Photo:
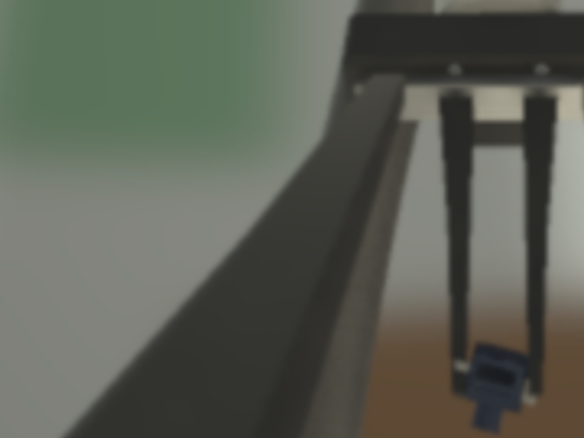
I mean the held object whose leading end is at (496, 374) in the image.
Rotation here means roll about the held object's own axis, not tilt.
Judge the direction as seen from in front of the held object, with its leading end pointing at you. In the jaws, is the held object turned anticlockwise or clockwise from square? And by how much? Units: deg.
Clockwise, 14°

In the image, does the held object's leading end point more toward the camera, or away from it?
Toward

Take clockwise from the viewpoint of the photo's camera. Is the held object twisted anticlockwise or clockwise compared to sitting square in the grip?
Clockwise

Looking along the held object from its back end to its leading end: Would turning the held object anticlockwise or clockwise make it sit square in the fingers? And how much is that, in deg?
Clockwise, 14°

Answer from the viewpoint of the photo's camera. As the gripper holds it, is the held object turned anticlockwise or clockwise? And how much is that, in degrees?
Clockwise, 14°
